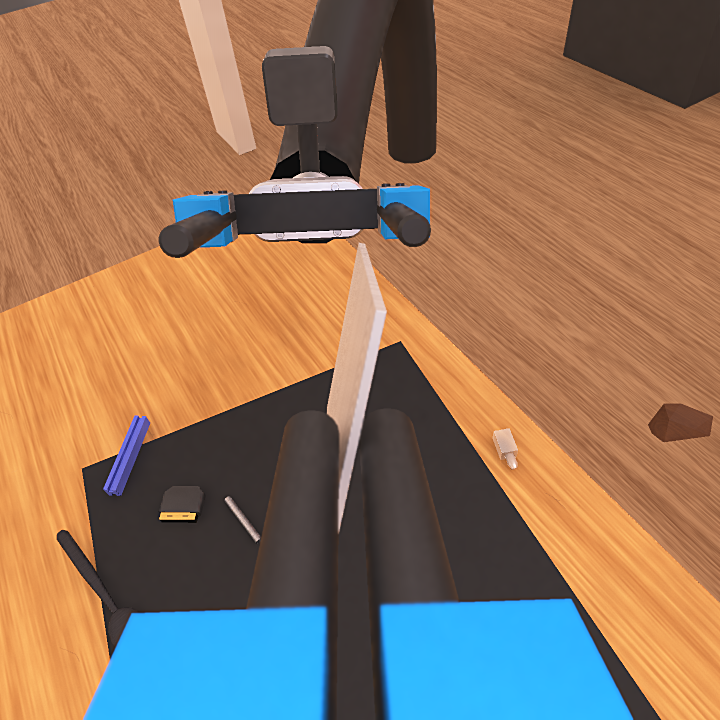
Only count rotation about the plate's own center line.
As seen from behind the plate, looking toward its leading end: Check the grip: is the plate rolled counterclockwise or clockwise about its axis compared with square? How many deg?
Clockwise, 11.9°
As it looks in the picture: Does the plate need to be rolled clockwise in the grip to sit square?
No
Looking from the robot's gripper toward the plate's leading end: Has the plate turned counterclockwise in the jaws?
No
